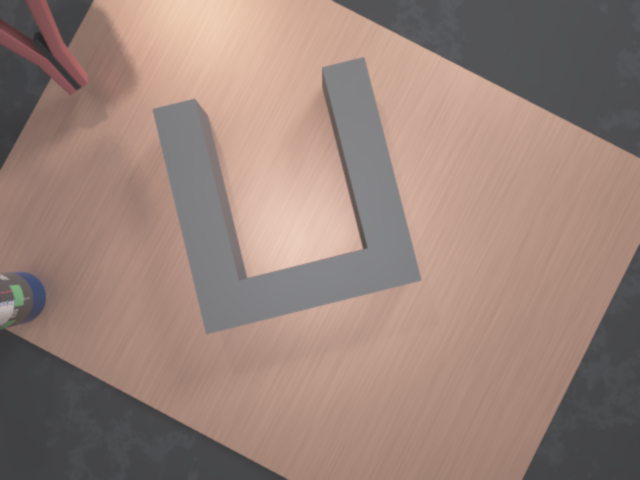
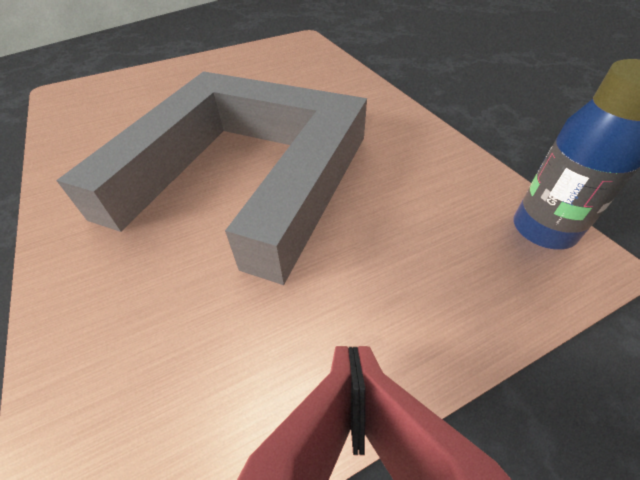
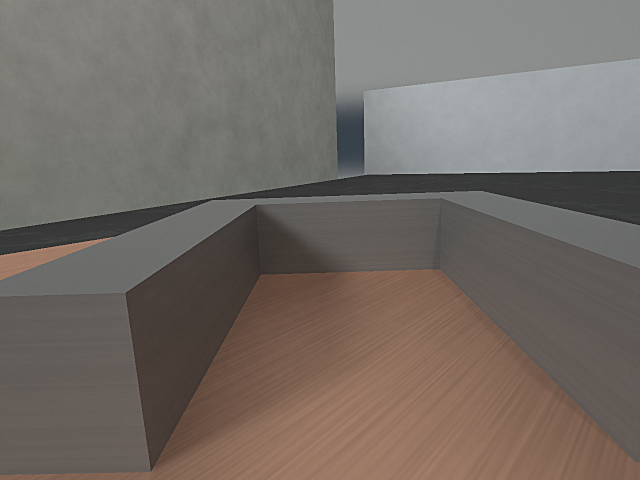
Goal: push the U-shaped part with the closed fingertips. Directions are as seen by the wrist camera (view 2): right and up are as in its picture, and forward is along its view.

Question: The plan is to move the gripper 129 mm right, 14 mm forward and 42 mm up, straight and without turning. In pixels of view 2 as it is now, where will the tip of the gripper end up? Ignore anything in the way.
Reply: (630, 269)

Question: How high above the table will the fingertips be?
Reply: 28 mm

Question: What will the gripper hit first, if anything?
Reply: Nothing
